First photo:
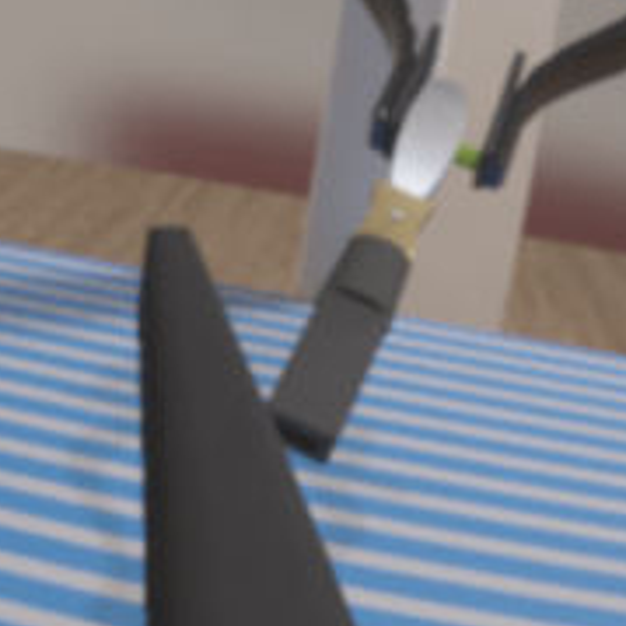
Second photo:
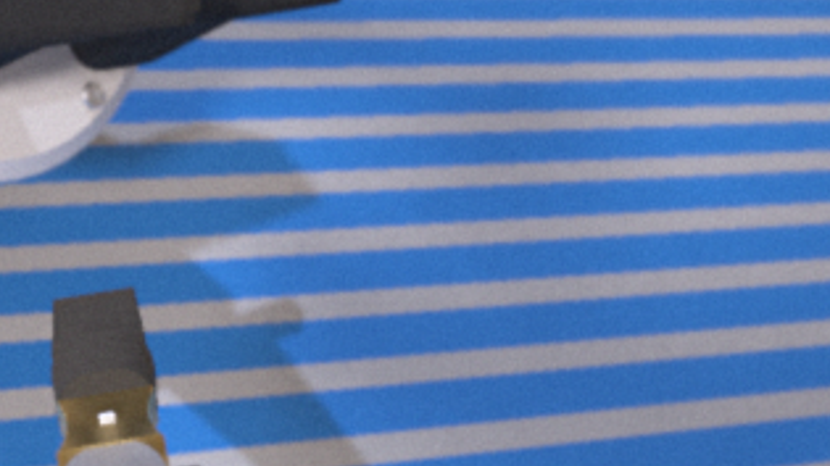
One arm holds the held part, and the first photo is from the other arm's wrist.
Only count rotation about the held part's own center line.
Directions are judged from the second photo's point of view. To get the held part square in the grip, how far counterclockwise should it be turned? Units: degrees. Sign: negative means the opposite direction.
-6
